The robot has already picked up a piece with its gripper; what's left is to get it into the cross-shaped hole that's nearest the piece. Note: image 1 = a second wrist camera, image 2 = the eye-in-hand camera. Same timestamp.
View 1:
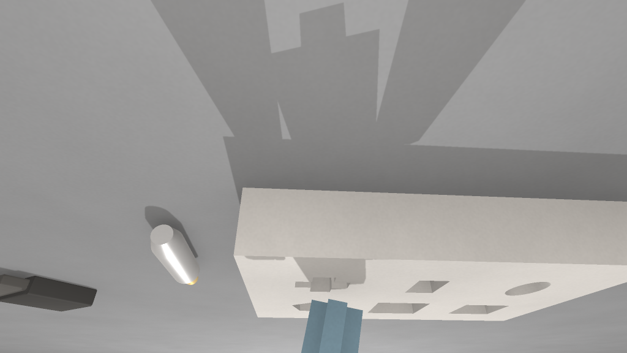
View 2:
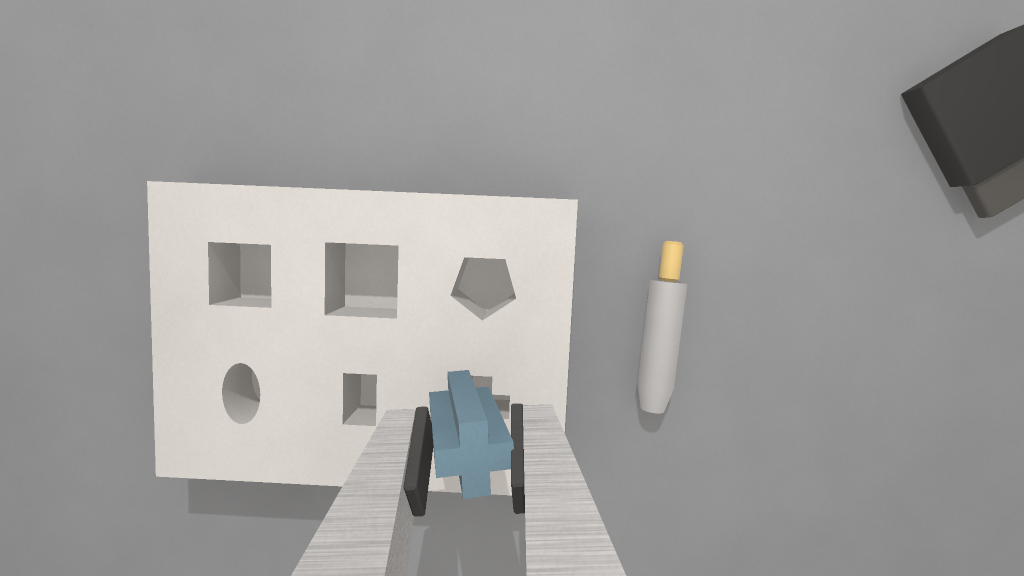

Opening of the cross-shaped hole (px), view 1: [322, 285]
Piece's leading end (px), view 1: [336, 307]
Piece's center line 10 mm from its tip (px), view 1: [330, 343]
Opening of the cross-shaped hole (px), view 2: [479, 405]
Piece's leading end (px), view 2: [459, 399]
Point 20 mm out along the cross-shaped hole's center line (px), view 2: [471, 434]
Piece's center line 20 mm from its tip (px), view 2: [467, 429]
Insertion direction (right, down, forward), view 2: [0.02, -0.11, 0.99]
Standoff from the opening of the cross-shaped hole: 5 mm
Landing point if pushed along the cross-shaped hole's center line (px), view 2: [462, 393]
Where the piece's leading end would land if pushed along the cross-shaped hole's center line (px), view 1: [336, 288]
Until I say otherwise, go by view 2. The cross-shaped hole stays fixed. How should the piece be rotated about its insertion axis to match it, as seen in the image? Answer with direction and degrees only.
clockwise 4.9 degrees
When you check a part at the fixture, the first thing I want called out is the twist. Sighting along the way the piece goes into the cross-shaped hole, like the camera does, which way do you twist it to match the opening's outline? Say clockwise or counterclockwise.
clockwise
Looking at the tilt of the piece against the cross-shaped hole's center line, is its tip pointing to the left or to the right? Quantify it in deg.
11.3° left
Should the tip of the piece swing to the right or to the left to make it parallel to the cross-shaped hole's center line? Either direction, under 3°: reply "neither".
Right
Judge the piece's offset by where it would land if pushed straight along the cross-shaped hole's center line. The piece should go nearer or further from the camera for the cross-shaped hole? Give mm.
Further, 2 mm.
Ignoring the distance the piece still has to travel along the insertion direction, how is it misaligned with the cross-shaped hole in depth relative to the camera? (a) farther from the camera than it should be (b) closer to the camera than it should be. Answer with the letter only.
b
